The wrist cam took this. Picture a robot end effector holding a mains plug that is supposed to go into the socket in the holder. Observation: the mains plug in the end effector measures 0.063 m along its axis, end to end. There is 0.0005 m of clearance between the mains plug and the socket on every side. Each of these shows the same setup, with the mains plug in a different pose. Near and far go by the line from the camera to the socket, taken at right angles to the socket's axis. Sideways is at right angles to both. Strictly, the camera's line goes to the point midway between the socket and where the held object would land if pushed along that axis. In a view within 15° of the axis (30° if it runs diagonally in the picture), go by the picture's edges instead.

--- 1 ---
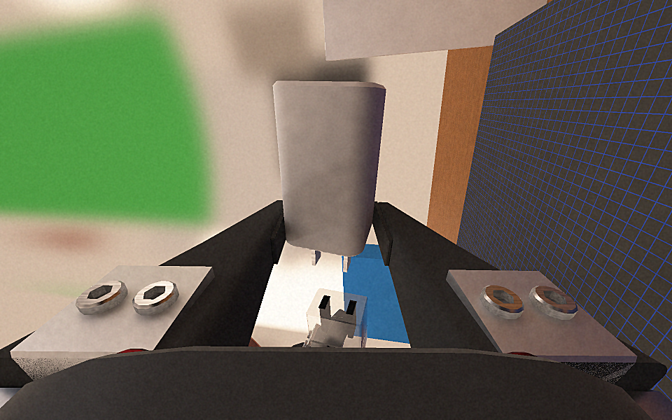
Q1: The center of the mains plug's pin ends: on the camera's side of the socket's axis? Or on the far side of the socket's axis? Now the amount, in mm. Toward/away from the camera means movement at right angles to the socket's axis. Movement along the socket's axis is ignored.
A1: camera's side, 2.7 mm

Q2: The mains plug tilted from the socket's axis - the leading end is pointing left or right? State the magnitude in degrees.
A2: left, 4°
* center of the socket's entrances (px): (337, 304)
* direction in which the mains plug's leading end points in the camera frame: [-0.02, 0.90, 0.45]

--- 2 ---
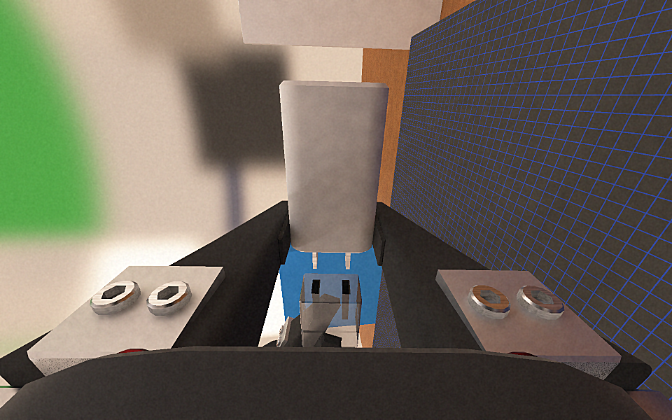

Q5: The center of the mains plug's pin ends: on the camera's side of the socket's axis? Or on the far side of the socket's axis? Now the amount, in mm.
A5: 0.0 mm

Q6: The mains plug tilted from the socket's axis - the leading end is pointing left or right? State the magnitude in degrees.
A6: 0°
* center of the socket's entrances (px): (331, 286)
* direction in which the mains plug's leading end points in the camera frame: [-0.02, 0.90, 0.45]

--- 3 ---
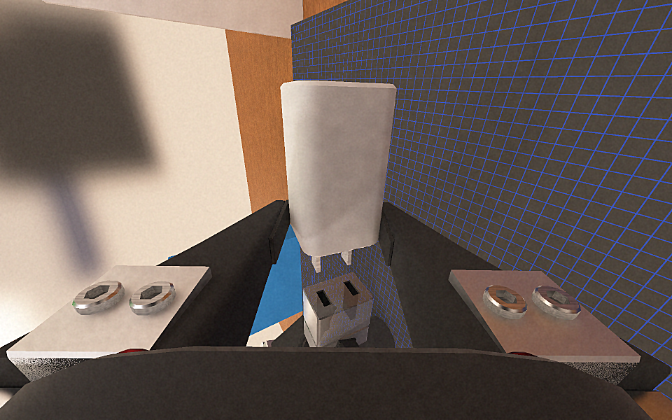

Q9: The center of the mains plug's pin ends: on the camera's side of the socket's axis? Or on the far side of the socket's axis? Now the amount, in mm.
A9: far side, 3.7 mm

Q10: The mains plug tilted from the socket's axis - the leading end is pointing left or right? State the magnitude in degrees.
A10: right, 1°
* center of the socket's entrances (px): (338, 292)
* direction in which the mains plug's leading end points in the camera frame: [-0.02, 0.90, 0.45]

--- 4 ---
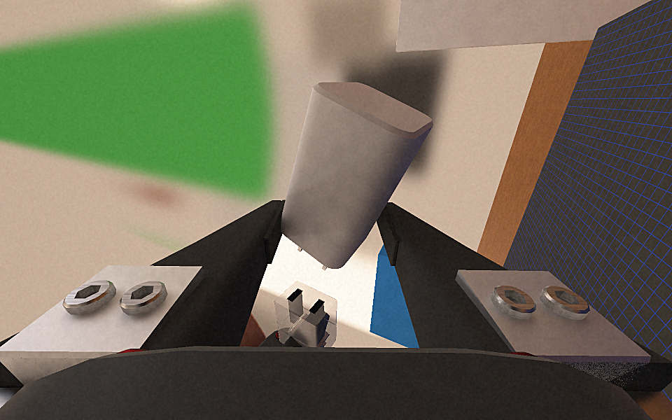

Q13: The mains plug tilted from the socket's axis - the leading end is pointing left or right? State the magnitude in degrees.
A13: left, 15°
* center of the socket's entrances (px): (305, 300)
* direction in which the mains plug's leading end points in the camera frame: [-0.31, 0.73, 0.61]

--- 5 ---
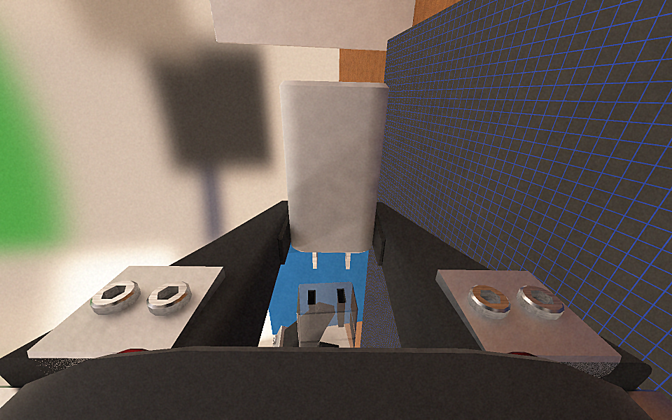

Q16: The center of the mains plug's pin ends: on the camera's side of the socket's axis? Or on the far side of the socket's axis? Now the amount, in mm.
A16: far side, 0.4 mm

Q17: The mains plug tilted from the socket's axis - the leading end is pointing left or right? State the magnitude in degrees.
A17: 0°
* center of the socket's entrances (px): (326, 296)
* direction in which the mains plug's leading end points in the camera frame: [-0.02, 0.90, 0.45]

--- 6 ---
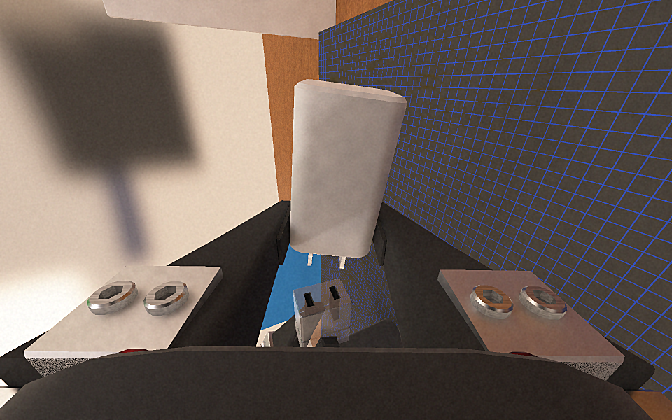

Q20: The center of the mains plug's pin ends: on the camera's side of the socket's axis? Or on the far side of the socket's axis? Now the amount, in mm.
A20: camera's side, 4.7 mm

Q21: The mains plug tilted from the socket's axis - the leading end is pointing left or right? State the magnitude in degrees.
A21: left, 5°
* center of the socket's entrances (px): (322, 295)
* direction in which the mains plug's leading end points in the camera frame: [-0.12, 0.85, 0.51]

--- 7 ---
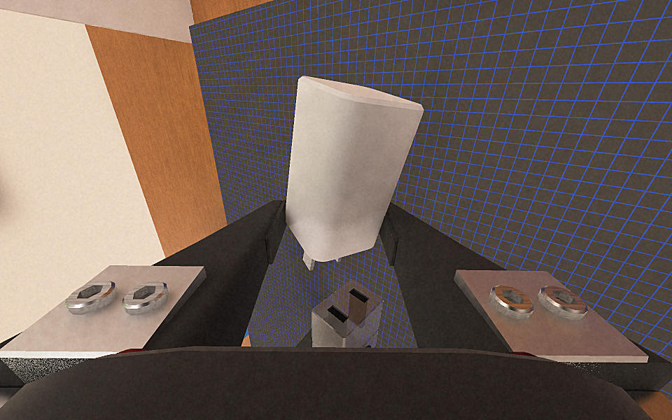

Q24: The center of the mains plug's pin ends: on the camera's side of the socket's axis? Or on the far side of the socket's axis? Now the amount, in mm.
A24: far side, 10.5 mm

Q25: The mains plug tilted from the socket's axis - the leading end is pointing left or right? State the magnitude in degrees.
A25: left, 9°
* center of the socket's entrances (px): (348, 304)
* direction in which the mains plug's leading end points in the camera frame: [-0.19, 0.83, 0.53]

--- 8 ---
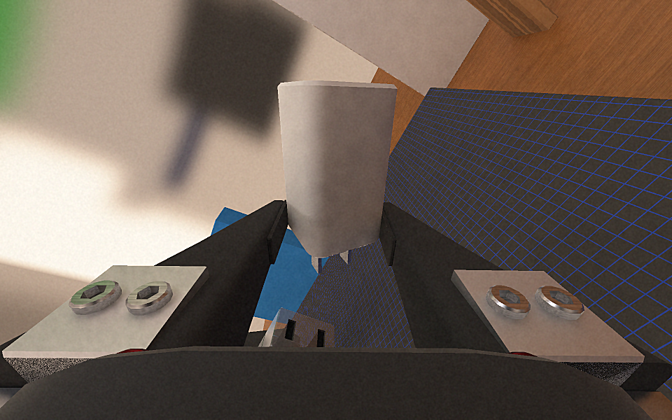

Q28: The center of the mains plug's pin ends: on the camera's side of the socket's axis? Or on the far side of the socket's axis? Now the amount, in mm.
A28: far side, 13.7 mm

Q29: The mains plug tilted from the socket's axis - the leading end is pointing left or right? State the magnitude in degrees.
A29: right, 24°
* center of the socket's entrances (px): (306, 334)
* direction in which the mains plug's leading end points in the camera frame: [-0.02, 0.90, 0.45]
